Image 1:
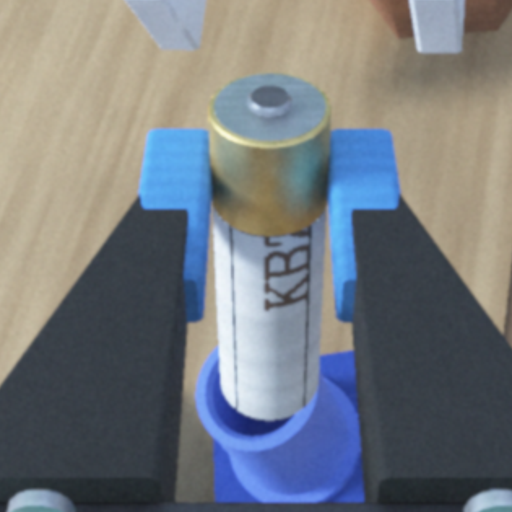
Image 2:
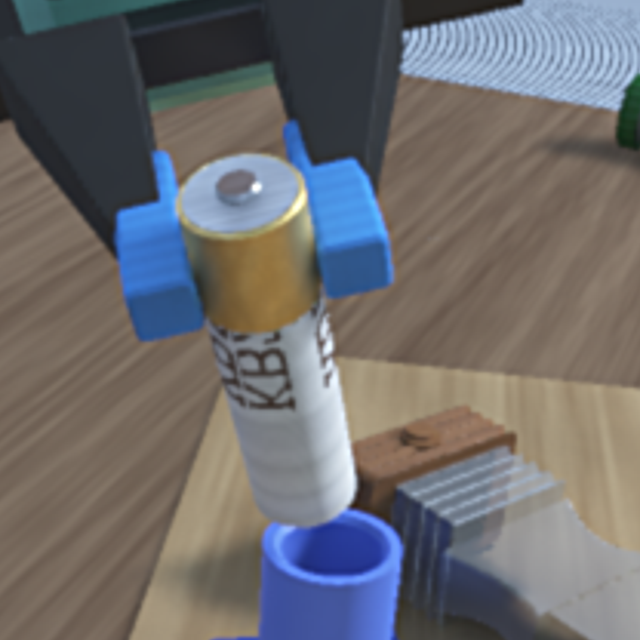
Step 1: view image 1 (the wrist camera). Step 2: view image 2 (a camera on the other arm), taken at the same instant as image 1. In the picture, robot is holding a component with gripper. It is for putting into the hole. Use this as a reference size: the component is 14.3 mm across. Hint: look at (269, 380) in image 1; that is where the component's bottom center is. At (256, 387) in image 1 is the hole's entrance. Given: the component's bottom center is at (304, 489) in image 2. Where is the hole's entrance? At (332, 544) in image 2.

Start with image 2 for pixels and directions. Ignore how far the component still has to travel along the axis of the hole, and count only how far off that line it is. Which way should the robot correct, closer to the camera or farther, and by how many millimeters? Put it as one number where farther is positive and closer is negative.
-1.3 mm

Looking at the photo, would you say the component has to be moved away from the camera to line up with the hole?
No

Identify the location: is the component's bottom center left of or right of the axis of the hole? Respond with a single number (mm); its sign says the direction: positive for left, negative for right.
4.4

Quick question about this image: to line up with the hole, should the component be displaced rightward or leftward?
It should be displaced rightward.

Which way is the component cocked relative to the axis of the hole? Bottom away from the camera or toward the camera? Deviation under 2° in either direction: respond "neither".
Away

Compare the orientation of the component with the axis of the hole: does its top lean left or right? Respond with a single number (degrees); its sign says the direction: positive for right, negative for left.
-10.3

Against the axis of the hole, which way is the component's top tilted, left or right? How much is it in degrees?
10.3° left

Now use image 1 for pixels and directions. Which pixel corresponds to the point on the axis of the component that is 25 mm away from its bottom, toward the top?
(269, 259)

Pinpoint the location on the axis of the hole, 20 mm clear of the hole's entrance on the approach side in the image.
(219, 337)

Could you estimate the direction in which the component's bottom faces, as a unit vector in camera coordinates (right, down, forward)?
[0.00, 0.78, 0.62]

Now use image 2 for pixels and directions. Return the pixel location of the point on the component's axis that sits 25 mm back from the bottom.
(276, 359)

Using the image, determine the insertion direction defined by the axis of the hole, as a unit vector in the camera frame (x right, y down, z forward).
[-0.07, 0.81, 0.58]

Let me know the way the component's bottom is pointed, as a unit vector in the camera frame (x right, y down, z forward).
[0.12, 0.58, 0.81]

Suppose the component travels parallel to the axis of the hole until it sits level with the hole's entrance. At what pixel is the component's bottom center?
(301, 536)

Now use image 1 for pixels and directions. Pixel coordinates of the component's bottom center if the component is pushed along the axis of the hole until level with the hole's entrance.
(282, 398)
